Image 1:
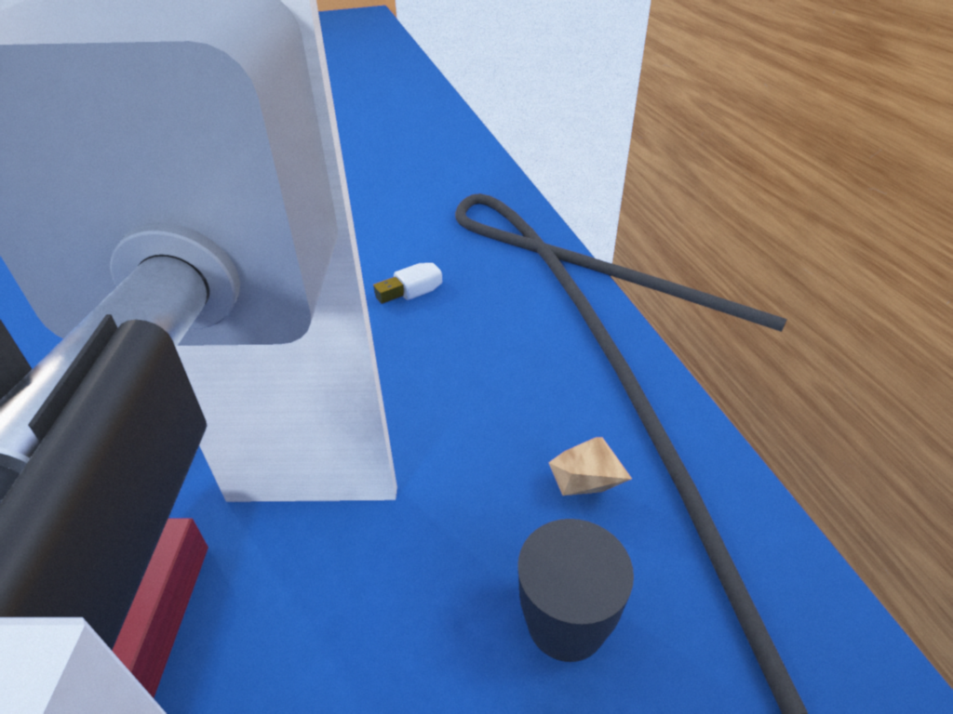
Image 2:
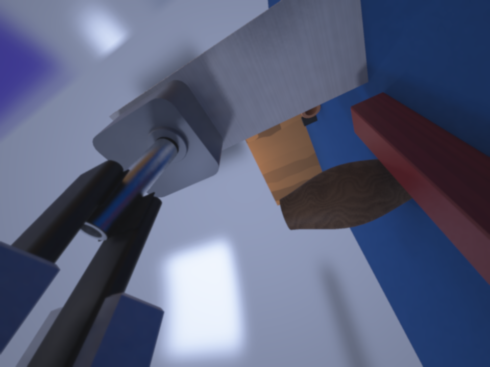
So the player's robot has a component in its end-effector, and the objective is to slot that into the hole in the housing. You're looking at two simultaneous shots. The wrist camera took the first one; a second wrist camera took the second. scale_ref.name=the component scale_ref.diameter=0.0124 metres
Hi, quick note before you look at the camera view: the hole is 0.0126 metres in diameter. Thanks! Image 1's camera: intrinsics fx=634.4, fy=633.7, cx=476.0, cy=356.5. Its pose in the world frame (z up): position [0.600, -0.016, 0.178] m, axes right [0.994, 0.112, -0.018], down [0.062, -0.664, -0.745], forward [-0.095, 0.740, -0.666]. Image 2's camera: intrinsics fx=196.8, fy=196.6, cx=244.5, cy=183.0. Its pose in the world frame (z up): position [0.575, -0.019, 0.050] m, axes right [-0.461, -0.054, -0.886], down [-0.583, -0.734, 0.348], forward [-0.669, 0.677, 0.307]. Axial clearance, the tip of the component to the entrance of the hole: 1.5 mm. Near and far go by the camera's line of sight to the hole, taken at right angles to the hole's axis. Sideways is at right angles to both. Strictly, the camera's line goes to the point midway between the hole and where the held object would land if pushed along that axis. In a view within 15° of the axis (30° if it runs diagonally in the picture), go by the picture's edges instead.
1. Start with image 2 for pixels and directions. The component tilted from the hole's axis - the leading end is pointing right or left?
Right
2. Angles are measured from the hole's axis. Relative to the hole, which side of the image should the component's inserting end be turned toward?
Left
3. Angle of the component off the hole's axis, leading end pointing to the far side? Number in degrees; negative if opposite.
-9
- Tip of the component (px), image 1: [169, 289]
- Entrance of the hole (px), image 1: [173, 284]
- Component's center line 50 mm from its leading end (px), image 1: [11, 477]
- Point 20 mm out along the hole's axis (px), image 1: [127, 359]
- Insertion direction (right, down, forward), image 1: [0.00, -0.67, 0.75]
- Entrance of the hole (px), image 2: [167, 147]
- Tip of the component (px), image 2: [166, 148]
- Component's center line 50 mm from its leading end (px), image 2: [96, 224]
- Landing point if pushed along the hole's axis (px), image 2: [167, 147]
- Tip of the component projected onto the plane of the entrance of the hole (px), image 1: [172, 284]
